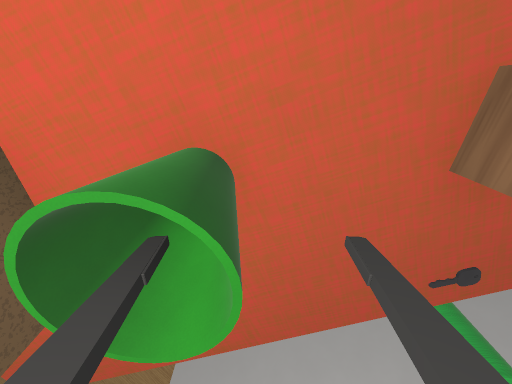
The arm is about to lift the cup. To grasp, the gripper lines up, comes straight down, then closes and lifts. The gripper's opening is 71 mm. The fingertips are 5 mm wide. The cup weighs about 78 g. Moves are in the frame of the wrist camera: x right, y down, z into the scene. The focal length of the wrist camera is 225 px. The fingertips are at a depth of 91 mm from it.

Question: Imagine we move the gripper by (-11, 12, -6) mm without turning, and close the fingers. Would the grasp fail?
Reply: No

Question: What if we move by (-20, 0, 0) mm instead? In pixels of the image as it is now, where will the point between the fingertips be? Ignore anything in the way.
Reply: (207, 240)

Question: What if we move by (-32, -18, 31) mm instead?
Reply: (197, 194)
